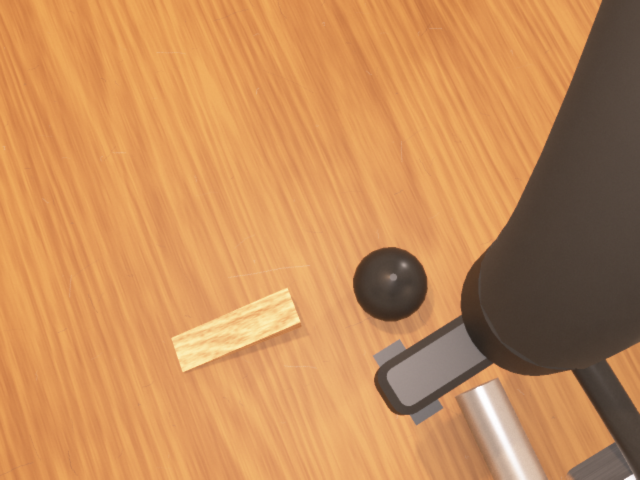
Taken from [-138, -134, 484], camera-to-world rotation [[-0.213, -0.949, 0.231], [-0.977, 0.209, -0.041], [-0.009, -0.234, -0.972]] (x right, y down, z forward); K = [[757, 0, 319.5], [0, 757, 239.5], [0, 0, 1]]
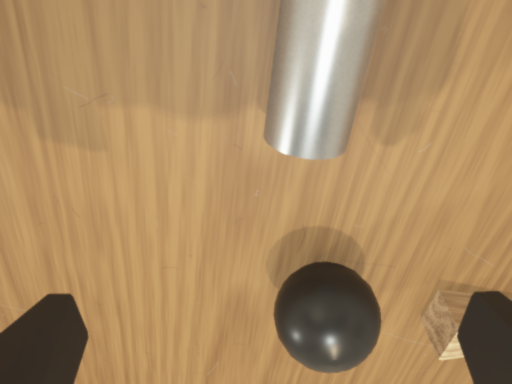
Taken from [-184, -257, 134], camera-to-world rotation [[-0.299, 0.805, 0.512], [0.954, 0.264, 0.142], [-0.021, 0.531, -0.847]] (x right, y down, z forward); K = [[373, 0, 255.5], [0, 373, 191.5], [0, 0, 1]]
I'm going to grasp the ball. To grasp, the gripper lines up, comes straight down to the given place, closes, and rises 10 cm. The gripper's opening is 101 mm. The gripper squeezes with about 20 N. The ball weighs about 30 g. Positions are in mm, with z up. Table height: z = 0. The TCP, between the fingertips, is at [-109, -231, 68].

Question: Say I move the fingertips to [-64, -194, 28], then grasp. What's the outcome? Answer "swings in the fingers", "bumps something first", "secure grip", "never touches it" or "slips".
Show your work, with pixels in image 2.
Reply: Open fingertips: [200, 326] and [437, 325]
Their height above the table: 28 mm
Way in: clear.
The fingers overlap it by 18 mm from their tips.
Width at the pads: 43 mm
Once gripped, the pads press on it about 10° from head-on.
Weight: about 30 g
Center of mass: [326, 315], 0 mm horizontally from the middle of where it's gripped
The pads can hold that.
Answer: secure grip

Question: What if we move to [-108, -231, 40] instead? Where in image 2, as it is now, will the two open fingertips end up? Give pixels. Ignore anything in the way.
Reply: [115, 248] and [423, 245]

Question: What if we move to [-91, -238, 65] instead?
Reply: [55, 342] and [402, 341]

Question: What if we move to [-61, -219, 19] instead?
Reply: [146, 300] and [373, 299]

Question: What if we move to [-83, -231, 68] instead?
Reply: [75, 368] and [413, 368]

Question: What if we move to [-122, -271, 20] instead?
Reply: [19, 151] and [316, 146]
